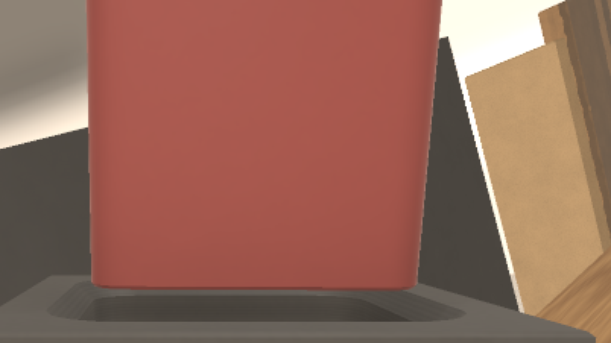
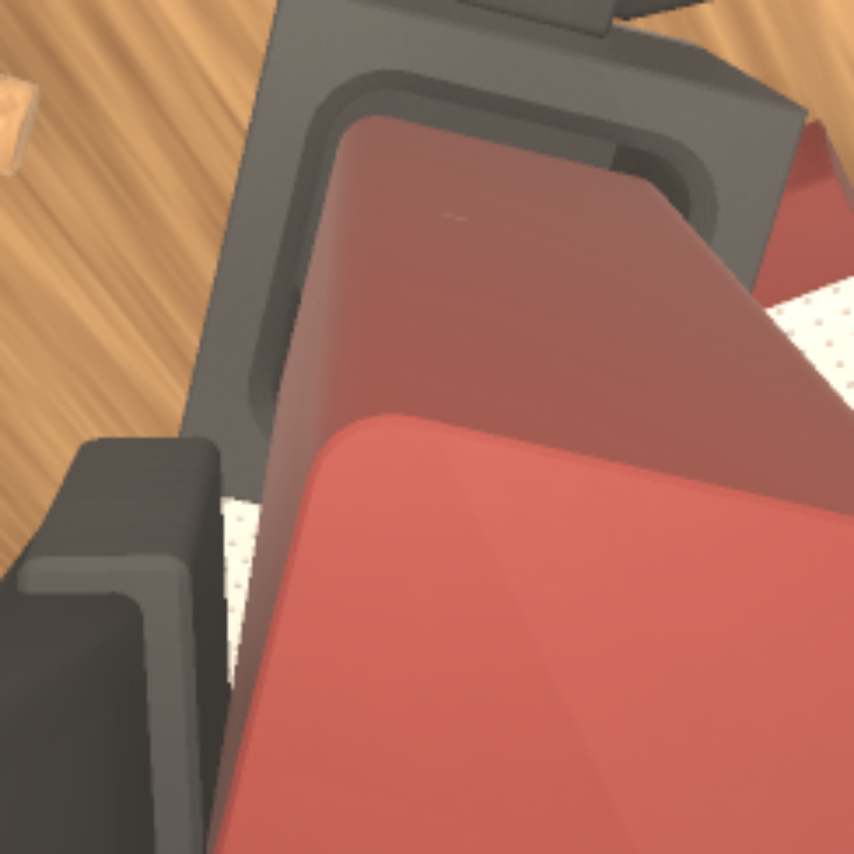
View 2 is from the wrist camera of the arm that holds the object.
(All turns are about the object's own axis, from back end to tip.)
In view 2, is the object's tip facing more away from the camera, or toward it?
Away
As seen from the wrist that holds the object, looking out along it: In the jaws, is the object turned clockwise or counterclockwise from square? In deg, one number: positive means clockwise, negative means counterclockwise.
+15
